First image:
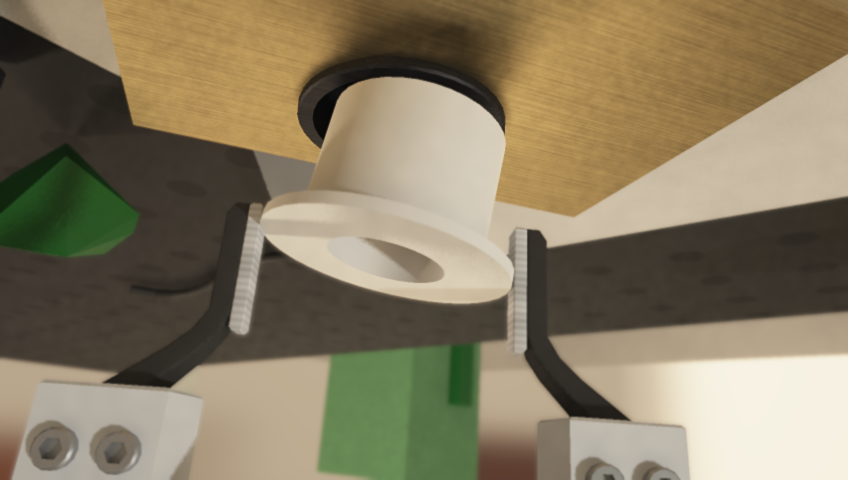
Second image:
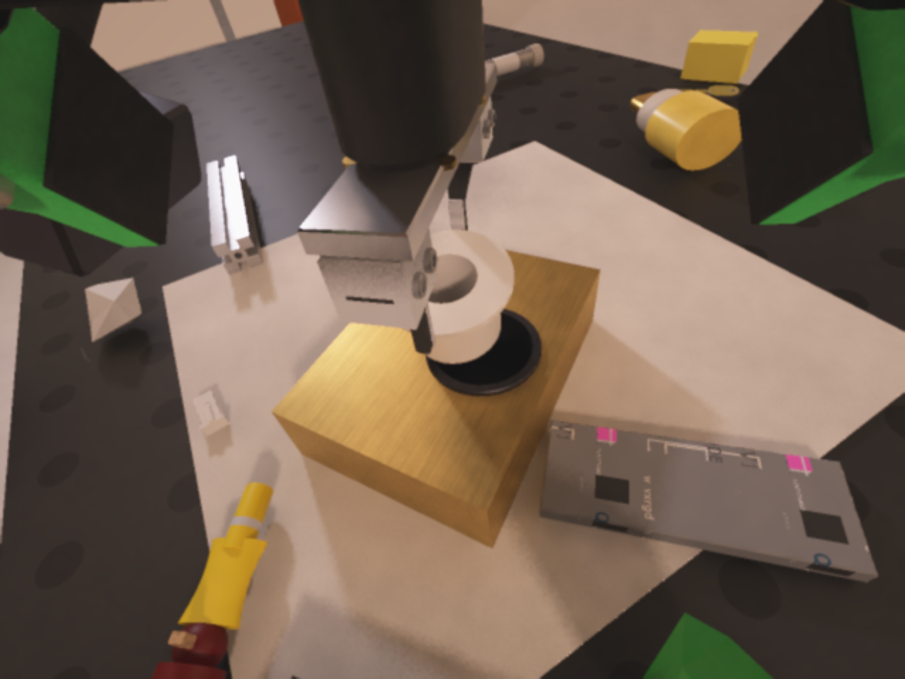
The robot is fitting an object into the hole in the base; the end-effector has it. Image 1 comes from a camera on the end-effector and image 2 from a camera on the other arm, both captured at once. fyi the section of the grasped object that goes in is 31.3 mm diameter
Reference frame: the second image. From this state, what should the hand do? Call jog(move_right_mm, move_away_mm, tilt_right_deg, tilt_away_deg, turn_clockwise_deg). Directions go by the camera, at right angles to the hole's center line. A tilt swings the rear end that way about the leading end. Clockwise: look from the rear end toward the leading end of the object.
jog(8.2, -6.1, 2, 9, 0)
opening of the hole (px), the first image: x=401, y=131
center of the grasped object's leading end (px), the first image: x=419, y=132
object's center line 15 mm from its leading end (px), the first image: x=400, y=206
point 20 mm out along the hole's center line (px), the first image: x=392, y=223
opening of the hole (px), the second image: x=482, y=345
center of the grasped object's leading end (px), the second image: x=456, y=325
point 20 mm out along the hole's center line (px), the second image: x=478, y=303
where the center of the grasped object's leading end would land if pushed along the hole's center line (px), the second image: x=458, y=336
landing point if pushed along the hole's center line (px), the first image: x=421, y=106
